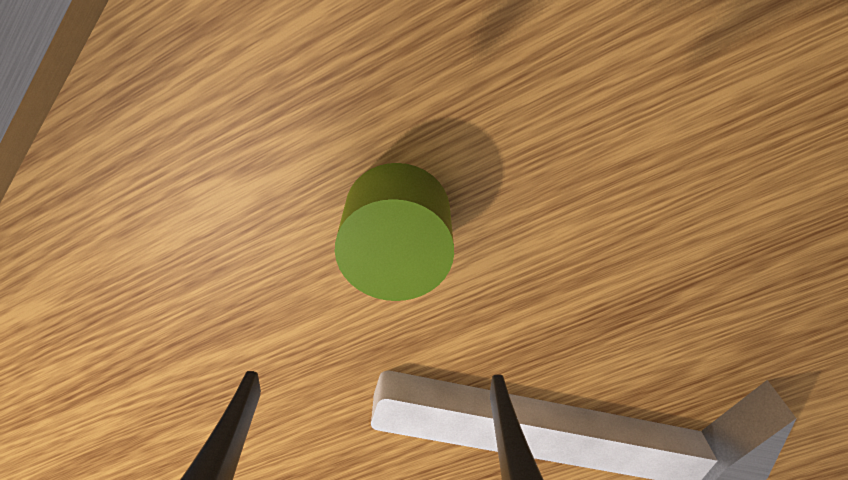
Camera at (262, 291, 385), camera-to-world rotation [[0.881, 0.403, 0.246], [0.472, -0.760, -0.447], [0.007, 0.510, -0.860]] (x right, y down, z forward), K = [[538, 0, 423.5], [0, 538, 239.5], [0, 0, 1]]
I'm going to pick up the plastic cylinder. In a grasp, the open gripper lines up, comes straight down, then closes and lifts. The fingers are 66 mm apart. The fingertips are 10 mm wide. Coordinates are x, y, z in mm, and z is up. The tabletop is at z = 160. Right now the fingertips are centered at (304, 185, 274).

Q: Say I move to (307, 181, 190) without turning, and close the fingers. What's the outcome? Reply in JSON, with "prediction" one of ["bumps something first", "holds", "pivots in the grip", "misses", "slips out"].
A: {"prediction": "holds"}

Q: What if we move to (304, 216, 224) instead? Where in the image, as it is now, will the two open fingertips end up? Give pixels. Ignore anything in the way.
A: (328, 214) and (522, 217)

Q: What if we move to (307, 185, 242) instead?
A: (290, 315) and (486, 318)

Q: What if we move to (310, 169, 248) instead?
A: (279, 361) and (471, 364)

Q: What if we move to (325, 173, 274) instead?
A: (310, 430) and (527, 433)
